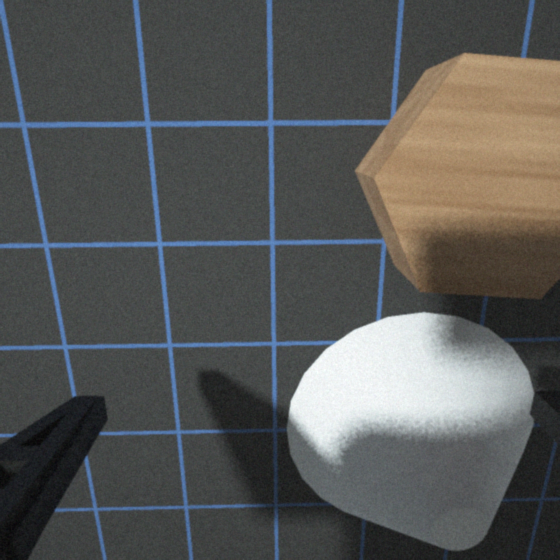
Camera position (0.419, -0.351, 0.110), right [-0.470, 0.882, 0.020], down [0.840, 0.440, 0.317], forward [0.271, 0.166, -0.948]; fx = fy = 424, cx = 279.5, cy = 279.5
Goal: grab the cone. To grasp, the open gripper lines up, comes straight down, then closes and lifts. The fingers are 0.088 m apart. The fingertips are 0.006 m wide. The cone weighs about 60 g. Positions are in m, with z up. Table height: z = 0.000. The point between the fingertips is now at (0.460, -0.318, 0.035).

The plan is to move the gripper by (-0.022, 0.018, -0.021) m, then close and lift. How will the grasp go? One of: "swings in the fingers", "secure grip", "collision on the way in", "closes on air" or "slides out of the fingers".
closes on air
